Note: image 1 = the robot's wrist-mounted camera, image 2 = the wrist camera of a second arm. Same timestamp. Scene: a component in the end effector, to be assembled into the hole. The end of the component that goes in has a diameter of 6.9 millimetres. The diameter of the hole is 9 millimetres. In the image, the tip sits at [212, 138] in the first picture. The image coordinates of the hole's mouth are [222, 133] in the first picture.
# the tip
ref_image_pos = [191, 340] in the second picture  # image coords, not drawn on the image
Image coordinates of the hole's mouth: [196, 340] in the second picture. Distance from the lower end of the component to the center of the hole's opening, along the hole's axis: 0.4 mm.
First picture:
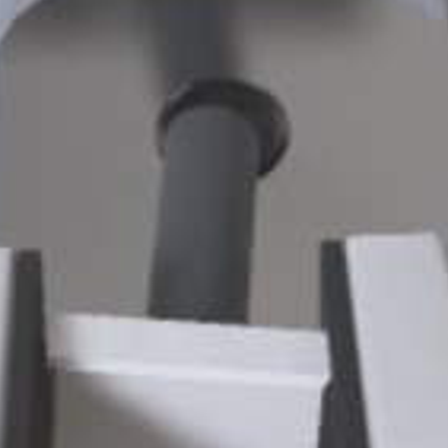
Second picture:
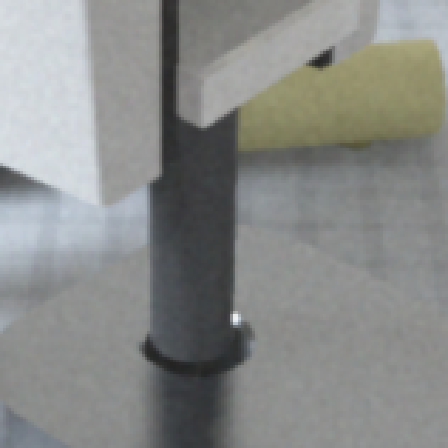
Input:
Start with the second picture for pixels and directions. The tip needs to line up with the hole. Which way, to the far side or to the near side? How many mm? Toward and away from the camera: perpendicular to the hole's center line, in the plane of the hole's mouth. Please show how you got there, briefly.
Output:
The second picture: tip at [191, 340], hole at [196, 340]
The first picture: tip at [212, 138], hole at [222, 133]
Let g be the gap along the axis, d the offset away from the second picture's camera, and s the offset to the right in the second picture
s ≈ -0.4 mm
In the second picture it looks 0.0 mm out along the axis: 0.81 g + 0.58 d = 0.0
In the first picture it looks 0.3 mm out along the axis: 0.56 g - 0.48 d + 0.67 s = 0.3
Solving: g = 0.5 mm, d = -0.6 mm
Answer: 0.6 mm to the far side
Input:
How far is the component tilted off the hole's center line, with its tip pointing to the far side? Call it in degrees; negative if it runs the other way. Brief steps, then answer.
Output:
Tip at [191, 340]
30 mm back along its center line: [194, 30]
If it were straight, that would be at [197, 11]
The difference has a component of 17.9 px to the near side
At about 6.08 px/mm, that's 17.9 / 6.08 = 2.9 mm
Its back end leans asin(2.9 / 30) = 6° that way, so its tip points to the far side
Answer: 6
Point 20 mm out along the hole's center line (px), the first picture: [232, 303]
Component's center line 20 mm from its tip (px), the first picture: [196, 321]
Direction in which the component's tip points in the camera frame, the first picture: [0.05, -0.50, 0.86]
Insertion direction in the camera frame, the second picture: [-0.01, 0.81, 0.58]
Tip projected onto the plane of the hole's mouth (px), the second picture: [191, 344]
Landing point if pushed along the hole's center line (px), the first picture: [212, 134]
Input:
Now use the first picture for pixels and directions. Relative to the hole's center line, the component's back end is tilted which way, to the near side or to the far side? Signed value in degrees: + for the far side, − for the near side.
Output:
3
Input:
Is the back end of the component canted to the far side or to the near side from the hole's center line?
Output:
Far side
